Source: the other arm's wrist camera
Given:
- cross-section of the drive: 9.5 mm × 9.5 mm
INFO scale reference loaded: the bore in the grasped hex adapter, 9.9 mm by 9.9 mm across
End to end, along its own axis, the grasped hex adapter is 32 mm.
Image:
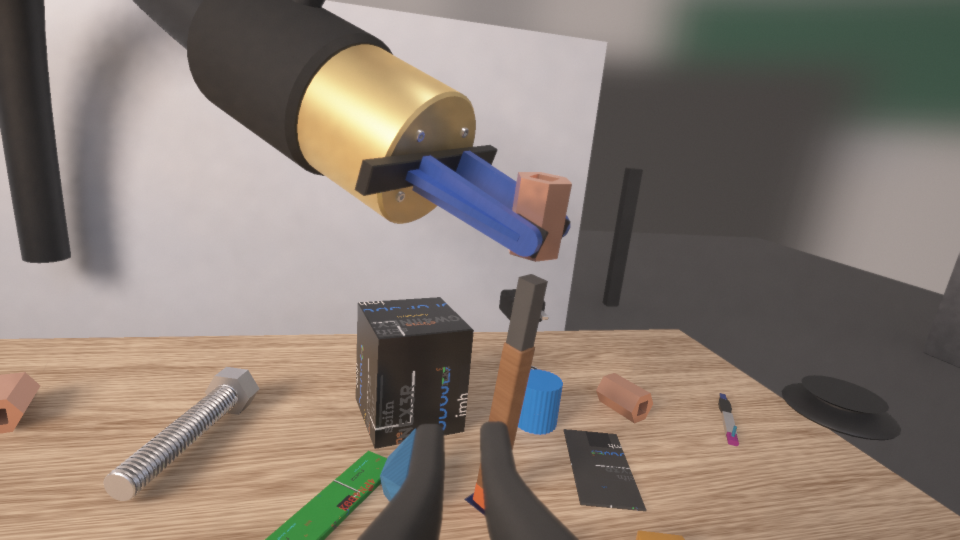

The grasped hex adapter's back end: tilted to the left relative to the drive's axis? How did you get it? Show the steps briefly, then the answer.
Leading end at (531, 252)
30 mm back along its center line: (543, 182)
If it were straight, that would be at (545, 182)
The difference has a component of 2.0 px to the left
At about 2.47 px/mm, that's 2.0 / 2.47 = 0.8 mm
Its back end leans asin(0.8 / 30) = 2° that way, so its leading end points to the right
Answer: yes
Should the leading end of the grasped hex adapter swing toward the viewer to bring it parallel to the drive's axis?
yes
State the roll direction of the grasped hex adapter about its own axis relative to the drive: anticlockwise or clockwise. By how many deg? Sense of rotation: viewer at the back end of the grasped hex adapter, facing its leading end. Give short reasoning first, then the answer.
Across its leading end, its midline runs from (508, 245) to (555, 258)
Matched to the drive, that would run from (512, 243) to (552, 260)
So it's rolled about 16° anticlockwise
Answer: 16° anticlockwise
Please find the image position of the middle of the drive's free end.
(533, 279)
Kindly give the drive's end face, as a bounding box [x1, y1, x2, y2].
[518, 273, 548, 285]
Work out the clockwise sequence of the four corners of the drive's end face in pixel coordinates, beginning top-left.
(518, 277), (531, 273), (548, 281), (535, 285)
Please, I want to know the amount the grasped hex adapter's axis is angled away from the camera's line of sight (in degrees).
71
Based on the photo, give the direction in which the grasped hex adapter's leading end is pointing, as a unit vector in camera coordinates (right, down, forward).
[-0.12, 0.92, 0.38]
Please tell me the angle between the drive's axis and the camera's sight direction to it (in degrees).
70
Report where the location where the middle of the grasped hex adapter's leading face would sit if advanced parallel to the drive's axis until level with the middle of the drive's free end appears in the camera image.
(526, 276)
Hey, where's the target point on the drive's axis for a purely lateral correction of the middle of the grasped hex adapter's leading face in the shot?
(538, 254)
